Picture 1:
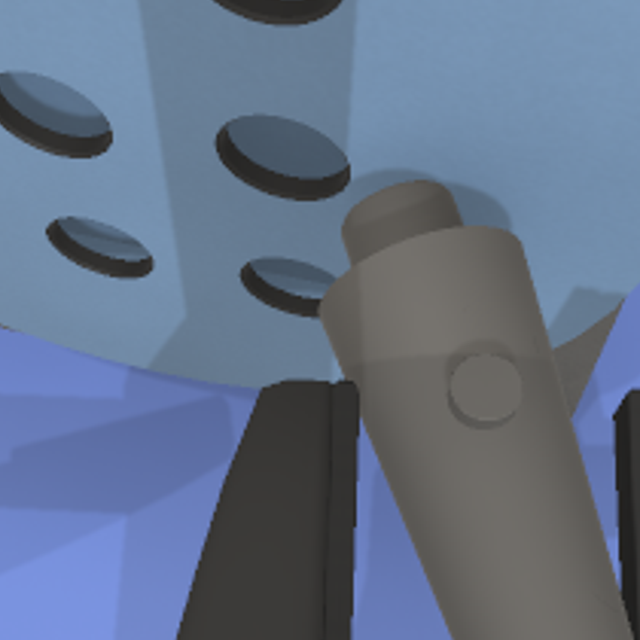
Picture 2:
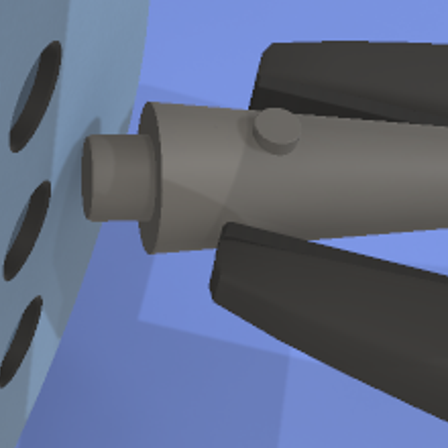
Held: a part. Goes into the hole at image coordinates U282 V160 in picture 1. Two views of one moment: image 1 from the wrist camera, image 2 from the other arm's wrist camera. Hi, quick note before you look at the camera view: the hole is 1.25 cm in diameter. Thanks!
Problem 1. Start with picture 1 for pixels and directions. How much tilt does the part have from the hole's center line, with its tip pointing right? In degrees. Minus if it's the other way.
-30
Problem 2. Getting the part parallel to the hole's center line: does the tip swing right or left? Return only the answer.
right
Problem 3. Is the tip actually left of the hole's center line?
no
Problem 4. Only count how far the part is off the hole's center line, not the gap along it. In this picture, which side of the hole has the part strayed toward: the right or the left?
It has strayed toward the right.
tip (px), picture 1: [395, 213]
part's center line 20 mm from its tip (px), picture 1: [462, 404]
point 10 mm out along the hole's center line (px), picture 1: [254, 249]
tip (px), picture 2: [86, 177]
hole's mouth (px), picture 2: [27, 230]
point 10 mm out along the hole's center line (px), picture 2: [102, 262]
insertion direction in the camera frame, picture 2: [-0.88, -0.36, 0.30]
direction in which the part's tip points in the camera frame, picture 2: [-1.00, 0.00, -0.06]
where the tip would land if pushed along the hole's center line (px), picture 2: [67, 169]
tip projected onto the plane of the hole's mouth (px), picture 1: [402, 189]
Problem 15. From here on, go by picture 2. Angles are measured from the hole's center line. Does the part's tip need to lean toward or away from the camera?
It needs to lean away from the camera.
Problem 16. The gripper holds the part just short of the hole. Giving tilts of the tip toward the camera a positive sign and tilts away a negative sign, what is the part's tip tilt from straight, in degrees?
+20°
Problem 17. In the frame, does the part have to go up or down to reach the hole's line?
It has to go down in the frame.
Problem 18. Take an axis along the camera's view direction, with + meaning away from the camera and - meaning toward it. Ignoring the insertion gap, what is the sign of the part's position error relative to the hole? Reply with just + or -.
+
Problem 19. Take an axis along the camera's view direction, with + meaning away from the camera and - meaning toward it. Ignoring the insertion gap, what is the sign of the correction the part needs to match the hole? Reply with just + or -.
-
